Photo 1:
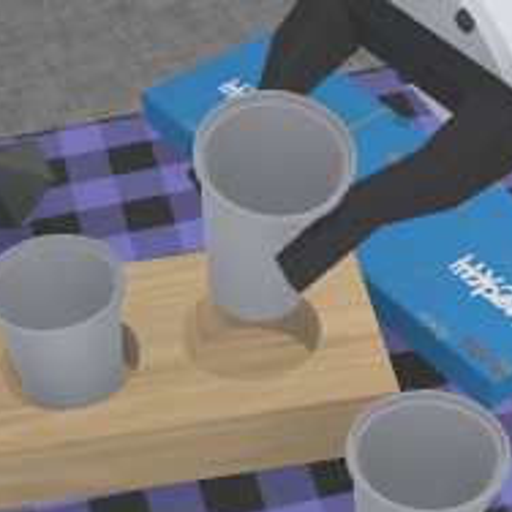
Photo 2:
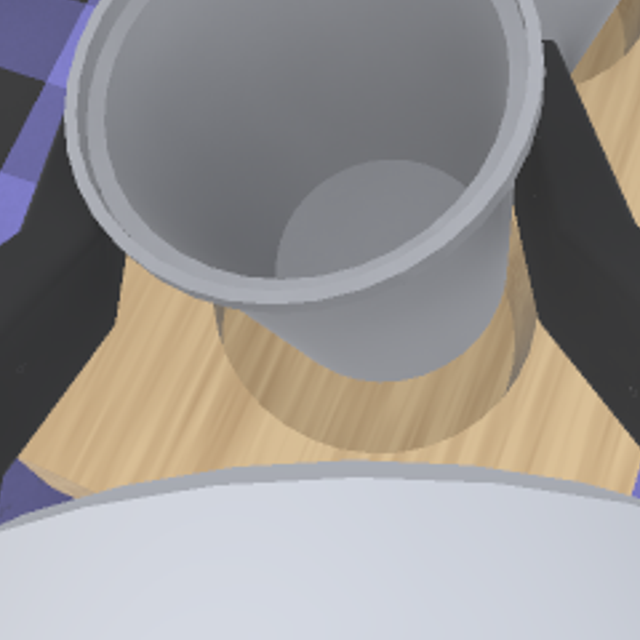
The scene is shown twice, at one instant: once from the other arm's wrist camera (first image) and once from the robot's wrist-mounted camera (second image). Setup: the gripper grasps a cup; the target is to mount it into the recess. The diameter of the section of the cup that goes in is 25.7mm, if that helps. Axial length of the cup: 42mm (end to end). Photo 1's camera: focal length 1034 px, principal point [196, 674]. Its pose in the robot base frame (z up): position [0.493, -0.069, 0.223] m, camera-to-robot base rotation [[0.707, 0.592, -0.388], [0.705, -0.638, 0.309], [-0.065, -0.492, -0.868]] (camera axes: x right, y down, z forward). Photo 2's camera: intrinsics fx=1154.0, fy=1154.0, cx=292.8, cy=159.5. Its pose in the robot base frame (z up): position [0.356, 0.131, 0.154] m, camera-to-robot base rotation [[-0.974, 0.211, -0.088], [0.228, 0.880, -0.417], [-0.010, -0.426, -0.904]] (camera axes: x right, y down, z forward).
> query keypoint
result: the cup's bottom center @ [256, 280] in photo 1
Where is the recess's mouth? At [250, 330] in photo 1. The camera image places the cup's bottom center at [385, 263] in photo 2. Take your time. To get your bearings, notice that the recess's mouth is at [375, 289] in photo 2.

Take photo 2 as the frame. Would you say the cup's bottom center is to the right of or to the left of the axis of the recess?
Right

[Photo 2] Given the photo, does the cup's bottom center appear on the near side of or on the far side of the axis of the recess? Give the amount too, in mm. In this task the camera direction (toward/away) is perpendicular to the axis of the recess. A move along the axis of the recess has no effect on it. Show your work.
Photo 2: bottom at [385, 263], recess at [375, 289]
Photo 1: bottom at [256, 280], recess at [250, 330]
Let g be the gap along the axis, d the offset away from photo 2's camera, and s the offset to the right in photo 2
s ≈ 0.7 mm
In photo 2 it looks 2.9 mm out along the axis: 0.33 g + 0.94 d - 0.01 s = 2.9
In photo 1 it looks 12.3 mm out along the axis: 0.74 g - 0.24 d + 0.63 s = 12.3
Solving: g = 15.3 mm, d = -2.3 mm
=> Near side, 2.3 mm

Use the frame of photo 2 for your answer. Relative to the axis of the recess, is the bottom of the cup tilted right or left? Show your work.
Bottom at [385, 263]
30 mm back along its center line: [327, 140]
If it were straight, that would be at [408, 139]
The difference has a component of 79.7 px left
At about 11.97 px/mm, that's 79.7 / 11.97 = 6.7 mm
Its back end leans asin(6.7 / 30) = 13° that way, so its bottom points right
=> Right

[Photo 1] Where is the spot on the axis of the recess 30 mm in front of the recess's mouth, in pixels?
[247, 236]

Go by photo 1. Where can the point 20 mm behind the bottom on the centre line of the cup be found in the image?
[264, 225]

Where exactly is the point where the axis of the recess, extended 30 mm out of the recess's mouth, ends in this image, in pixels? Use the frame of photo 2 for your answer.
[391, 188]

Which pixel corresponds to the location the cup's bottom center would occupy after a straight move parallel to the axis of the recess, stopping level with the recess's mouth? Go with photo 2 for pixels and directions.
[377, 308]

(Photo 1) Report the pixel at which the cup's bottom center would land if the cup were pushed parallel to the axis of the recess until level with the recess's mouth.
[256, 326]
